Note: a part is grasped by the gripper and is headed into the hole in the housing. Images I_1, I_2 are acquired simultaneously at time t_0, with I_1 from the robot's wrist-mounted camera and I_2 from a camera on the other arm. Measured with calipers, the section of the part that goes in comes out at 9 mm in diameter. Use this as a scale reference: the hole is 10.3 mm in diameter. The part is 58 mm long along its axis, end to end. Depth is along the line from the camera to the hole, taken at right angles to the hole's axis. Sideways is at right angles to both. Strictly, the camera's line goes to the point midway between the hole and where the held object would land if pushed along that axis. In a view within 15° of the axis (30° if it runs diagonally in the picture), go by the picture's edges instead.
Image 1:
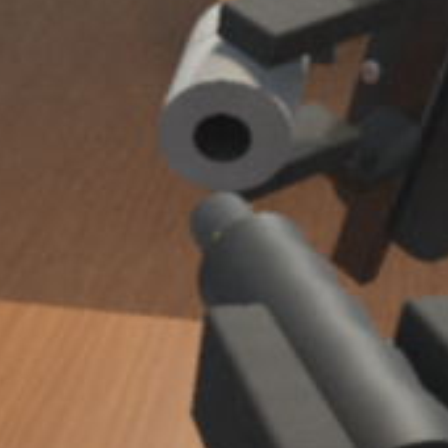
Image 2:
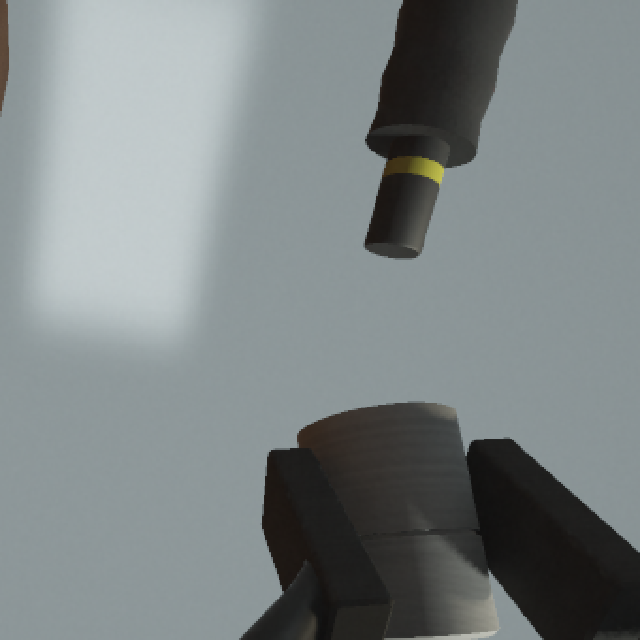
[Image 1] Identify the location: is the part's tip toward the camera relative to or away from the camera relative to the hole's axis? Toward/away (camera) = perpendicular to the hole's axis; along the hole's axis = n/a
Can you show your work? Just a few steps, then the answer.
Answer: Image 1: tip at (218, 218), hole at (222, 138)
Image 2: tip at (391, 251), hole at (373, 427)
Let g be the gap along the axis, d the offset away from image 1's camera, and s the offset to the right in image 1
s ≈ 2.9 mm
In image 1 it looks 11.3 mm out along the axis: 0.58 g + 0.82 d - 0.01 s = 11.3
In image 2 it looks 28.0 mm out along the axis: 0.97 g + 0.08 d + 0.24 s = 28.0
Solving: g = 28.7 mm, d = -6.5 mm
Final answer: toward
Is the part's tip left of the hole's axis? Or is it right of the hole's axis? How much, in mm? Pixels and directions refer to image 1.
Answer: right, 2.9 mm
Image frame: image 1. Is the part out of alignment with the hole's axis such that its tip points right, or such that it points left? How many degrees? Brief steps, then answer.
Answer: Tip at (218, 218)
30 mm back along its center line: (290, 329)
If it were straight, that would be at (176, 370)
The difference has a component of 95.1 px right
At about 8.55 px/mm, that's 95.1 / 8.55 = 11.1 mm
Its tail end leans asin(11.1 / 30) = 22° that way, so its tip points left
Final answer: left, 22°
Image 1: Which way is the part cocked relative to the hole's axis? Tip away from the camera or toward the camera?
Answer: away
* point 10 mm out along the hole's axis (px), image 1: (212, 172)
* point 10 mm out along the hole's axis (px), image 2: (364, 368)
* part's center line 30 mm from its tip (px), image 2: (445, 55)
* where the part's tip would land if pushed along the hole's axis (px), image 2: (422, 419)
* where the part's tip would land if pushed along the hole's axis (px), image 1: (247, 111)
